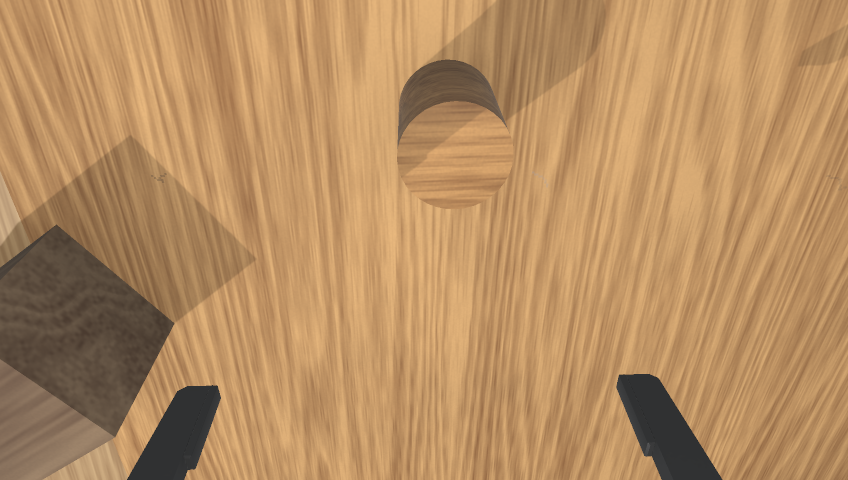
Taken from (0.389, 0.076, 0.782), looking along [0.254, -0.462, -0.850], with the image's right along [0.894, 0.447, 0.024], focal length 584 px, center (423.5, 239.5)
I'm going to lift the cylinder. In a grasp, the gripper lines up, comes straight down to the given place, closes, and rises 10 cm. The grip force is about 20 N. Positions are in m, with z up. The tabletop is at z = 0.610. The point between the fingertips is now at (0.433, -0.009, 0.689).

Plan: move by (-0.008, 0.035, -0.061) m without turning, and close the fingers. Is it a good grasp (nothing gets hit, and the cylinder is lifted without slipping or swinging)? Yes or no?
Yes

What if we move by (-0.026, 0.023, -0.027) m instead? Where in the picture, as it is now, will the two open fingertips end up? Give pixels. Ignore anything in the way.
(170, 205) and (550, 196)
